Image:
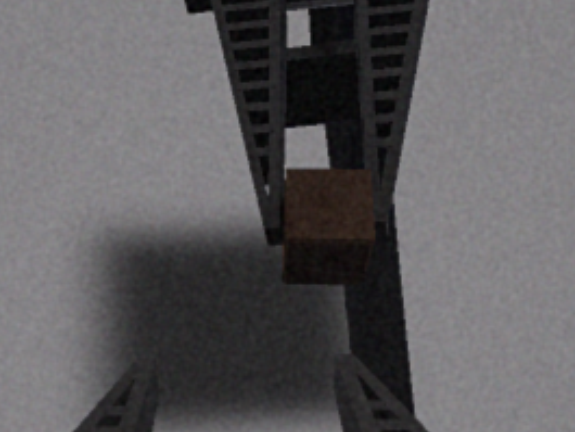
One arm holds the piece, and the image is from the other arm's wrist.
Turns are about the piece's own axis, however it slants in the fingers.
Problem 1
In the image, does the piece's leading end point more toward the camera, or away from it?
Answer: toward
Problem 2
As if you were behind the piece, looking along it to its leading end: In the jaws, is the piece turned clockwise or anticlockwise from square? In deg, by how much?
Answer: anticlockwise, 8°
